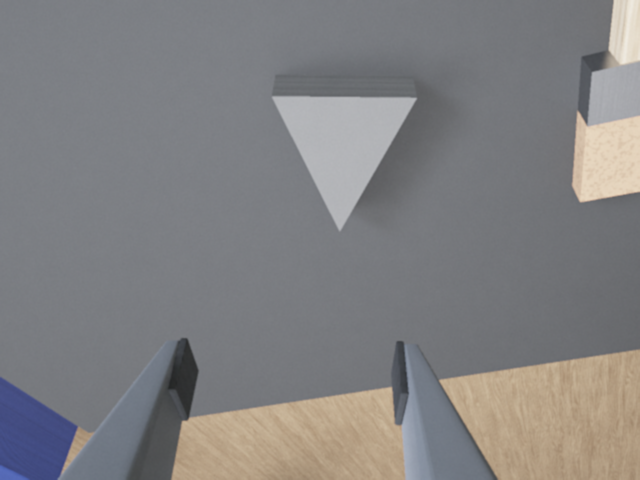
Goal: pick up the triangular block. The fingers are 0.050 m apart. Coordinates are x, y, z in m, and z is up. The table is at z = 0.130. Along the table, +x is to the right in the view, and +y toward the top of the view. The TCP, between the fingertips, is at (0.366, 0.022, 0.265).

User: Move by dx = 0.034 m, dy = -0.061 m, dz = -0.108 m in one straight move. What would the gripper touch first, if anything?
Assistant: Nothing

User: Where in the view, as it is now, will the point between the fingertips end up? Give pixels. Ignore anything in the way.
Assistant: (382, 228)

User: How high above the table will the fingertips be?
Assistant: 0.027 m
